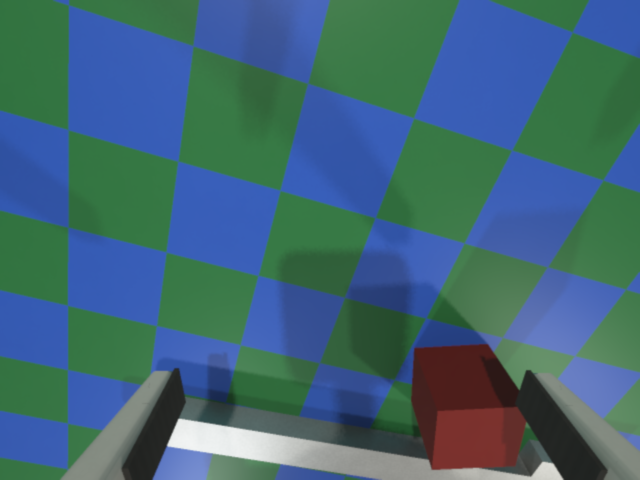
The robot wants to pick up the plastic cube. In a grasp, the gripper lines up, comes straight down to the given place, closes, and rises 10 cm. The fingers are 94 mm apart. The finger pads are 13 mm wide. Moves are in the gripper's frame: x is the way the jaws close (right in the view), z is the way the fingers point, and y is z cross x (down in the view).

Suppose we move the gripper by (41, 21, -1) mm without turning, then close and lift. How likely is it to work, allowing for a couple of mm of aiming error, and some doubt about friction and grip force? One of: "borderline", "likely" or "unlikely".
unlikely
